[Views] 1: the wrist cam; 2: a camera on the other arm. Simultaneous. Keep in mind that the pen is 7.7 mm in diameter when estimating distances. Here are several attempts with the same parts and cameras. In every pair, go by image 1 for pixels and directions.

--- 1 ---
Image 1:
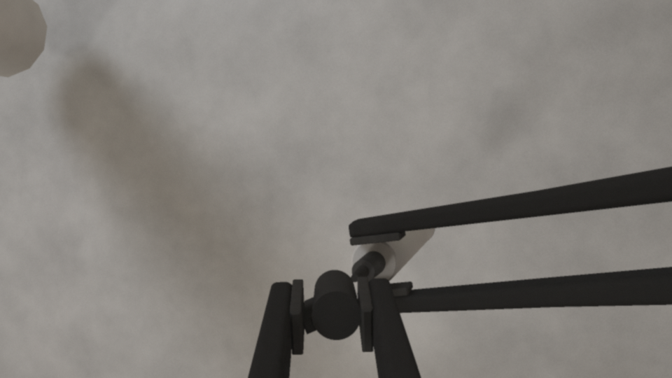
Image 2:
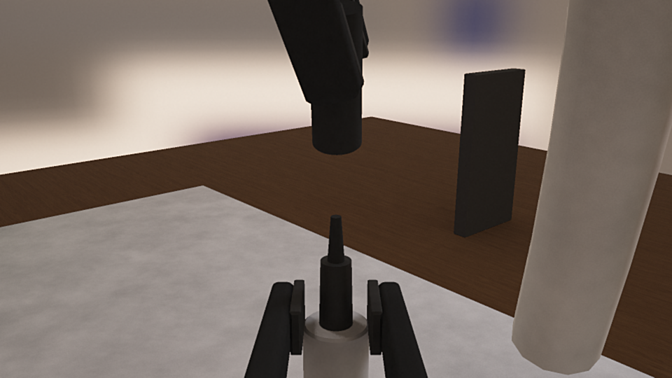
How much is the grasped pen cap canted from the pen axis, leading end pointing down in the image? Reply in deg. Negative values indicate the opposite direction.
1.5
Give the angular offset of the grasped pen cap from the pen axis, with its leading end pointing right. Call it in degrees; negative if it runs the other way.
-16.5
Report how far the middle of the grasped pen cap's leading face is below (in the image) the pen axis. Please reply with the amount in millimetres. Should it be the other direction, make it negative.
0.0

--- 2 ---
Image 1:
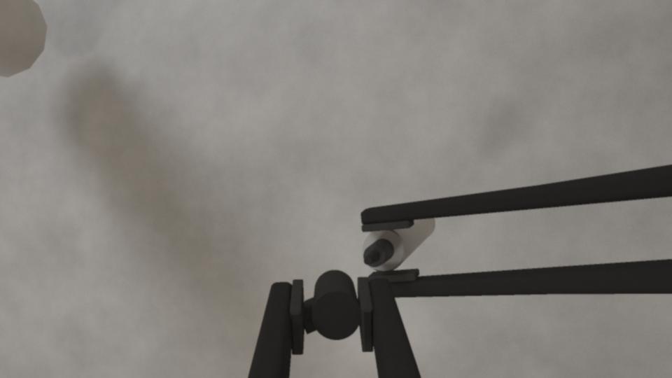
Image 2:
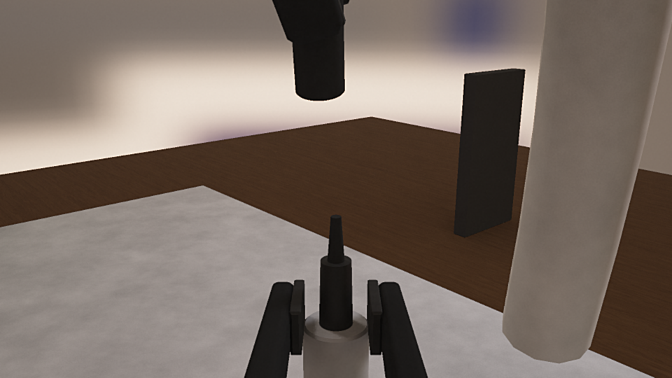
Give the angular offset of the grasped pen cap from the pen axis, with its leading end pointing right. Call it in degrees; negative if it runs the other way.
-15.4
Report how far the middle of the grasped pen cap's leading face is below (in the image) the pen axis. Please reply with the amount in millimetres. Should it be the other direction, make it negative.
3.6

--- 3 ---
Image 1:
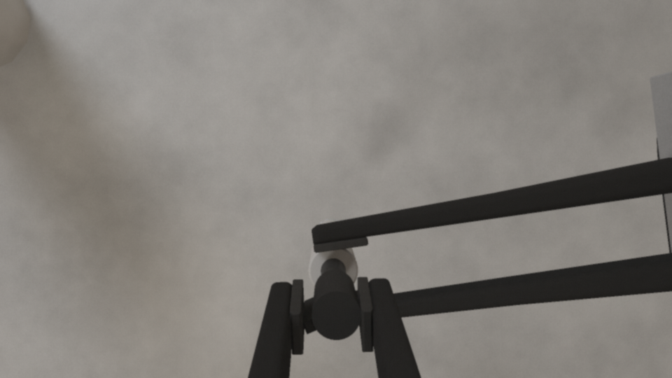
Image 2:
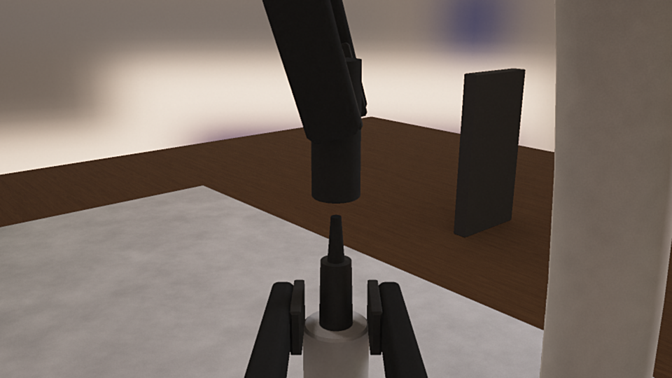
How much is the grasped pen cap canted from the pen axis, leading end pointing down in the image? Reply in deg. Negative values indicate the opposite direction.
0.0
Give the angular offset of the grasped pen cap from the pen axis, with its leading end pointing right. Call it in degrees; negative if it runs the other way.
0.0
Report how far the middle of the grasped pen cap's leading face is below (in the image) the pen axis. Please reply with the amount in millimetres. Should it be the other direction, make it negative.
0.0
